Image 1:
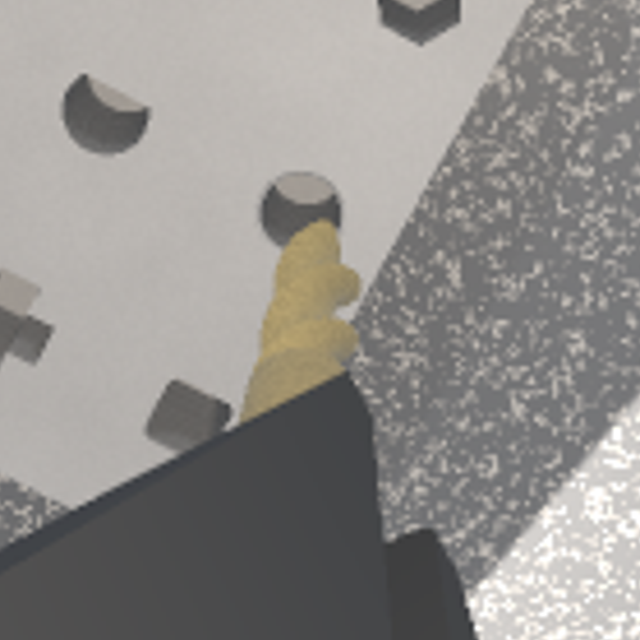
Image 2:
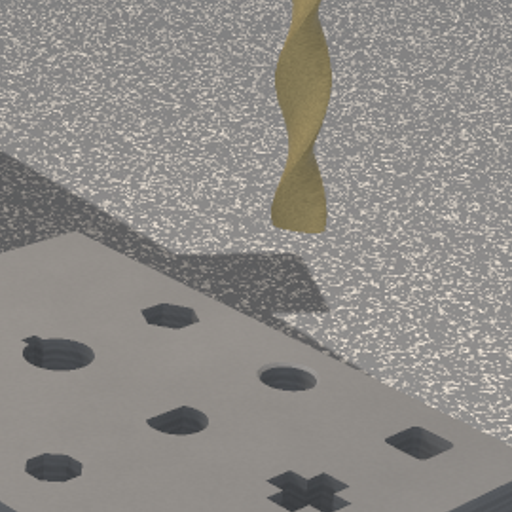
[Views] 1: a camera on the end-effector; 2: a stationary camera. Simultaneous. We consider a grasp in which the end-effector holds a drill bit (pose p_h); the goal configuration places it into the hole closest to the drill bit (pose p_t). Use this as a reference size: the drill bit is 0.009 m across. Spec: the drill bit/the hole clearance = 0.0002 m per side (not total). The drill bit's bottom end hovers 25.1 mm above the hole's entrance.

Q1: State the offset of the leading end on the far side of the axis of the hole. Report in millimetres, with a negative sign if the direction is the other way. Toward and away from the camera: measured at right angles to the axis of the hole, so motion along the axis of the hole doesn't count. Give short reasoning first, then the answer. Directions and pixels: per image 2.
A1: Image 2: leading end at (298,227), hole at (288,376)
Image 1: leading end at (321,261), hole at (300,215)
Let g be the gap along the axis, d the offset away from image 2's camera, and s the offset to the right in image 2
s ≈ -0.7 mm
In image 2 it looks 23.9 mm out along the axis: 0.9 g + 0.44 d = 23.9
In image 1 it looks 2.8 mm across the axis (right is positive): 0.93 d + 0.36 s = 2.8
Solving: g = 25.0 mm, d = 3.3 mm
So: +3.3

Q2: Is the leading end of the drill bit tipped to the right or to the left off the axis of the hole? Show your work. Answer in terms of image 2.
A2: Leading end at (298,227)
30 mm back along its center line: (304,47)
If it were straight, that would be at (315,48)
The difference has a component of 11.3 px to the left
At about 6.46 px/mm, that's 11.3 / 6.46 = 1.7 mm
Its rear end leans asin(1.7 / 30) = 3° that way, so its leading end points to the right
So: right

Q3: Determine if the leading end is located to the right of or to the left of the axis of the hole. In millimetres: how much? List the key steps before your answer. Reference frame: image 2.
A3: Leading end at (298,227), hole at (288,376)
Gap along the axis ≈ 25.1 mm
Pushed straight in, it lands at (285,367)
Its miss has a component of 4.5 px to the left
Scale that way ≈ 6.09 px/mm
Offset = 4.5 / 6.09 = 0.7 mm
So: 0.7 mm left

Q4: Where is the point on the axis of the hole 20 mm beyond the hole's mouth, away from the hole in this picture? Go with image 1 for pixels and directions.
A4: (294,261)

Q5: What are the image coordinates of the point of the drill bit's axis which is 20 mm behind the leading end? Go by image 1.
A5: (314,304)

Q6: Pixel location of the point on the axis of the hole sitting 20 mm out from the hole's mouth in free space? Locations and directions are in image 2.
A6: (299,264)

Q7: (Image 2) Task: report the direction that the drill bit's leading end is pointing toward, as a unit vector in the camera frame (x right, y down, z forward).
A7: [-0.02, 0.92, 0.39]

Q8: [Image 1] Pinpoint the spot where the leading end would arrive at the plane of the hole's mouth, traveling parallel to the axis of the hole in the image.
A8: (326,203)
